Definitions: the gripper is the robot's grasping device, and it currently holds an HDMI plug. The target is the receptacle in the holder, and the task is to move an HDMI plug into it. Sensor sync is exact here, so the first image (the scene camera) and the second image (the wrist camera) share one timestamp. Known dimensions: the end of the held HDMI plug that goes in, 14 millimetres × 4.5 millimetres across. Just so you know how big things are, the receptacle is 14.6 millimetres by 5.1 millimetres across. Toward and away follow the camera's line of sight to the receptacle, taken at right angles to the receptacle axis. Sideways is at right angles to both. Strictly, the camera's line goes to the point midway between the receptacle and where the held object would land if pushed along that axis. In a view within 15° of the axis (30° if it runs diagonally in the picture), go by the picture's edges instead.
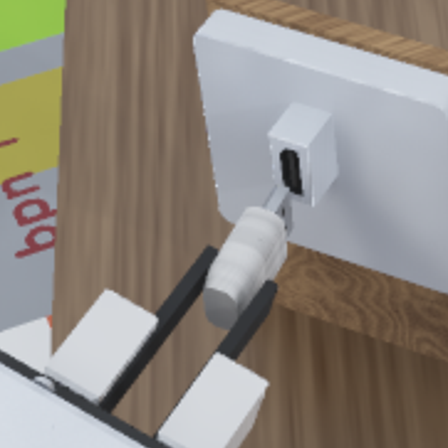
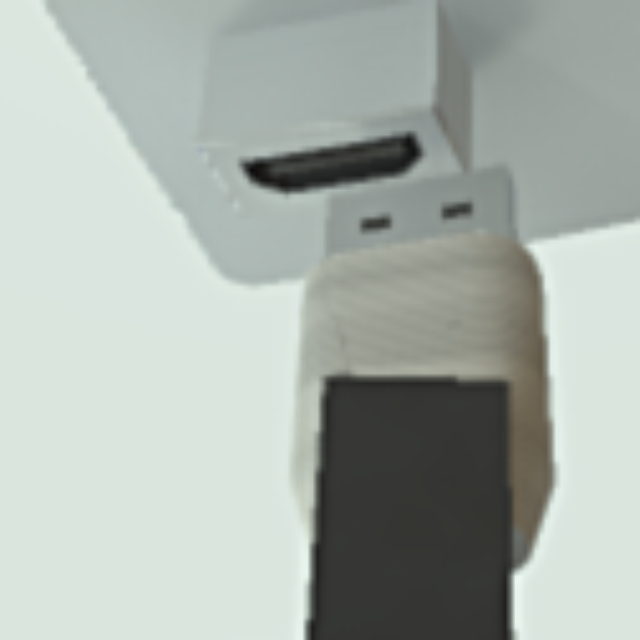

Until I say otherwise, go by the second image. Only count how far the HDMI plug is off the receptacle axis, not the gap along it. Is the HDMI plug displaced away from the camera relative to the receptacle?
No

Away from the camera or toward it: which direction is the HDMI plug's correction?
Away from the camera.

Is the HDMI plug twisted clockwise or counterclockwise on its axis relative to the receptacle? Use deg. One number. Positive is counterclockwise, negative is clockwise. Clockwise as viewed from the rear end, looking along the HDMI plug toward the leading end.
-2.6

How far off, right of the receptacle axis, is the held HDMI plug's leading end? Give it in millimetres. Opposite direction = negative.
7.0

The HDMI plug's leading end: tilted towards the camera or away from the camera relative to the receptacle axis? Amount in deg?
Away, 4.5 degrees

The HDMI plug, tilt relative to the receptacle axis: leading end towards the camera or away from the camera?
Away

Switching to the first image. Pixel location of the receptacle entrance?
[291, 171]

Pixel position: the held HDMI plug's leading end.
[283, 205]

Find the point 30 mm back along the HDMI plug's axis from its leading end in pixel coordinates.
[227, 298]

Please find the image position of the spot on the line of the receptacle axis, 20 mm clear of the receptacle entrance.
[248, 228]

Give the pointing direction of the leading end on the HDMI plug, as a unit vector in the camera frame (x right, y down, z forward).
[0.35, -0.70, 0.63]

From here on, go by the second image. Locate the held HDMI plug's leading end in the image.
[424, 196]

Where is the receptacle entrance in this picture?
[335, 166]

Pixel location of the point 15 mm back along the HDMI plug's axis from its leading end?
[423, 343]

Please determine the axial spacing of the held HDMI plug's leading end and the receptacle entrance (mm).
4.3 mm

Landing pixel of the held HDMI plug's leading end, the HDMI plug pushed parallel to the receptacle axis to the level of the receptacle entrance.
[425, 154]

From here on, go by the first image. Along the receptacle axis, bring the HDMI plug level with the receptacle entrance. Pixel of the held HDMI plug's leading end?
[291, 193]

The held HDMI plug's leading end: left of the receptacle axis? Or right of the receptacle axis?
Right

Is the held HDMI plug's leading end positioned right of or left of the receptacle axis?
Right
